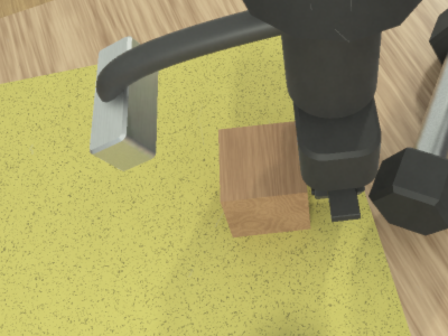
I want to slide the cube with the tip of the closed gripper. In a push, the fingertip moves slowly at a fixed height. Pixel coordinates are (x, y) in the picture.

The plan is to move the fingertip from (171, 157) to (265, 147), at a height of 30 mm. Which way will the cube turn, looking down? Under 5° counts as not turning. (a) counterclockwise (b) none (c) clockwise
c

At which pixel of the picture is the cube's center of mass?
(265, 180)
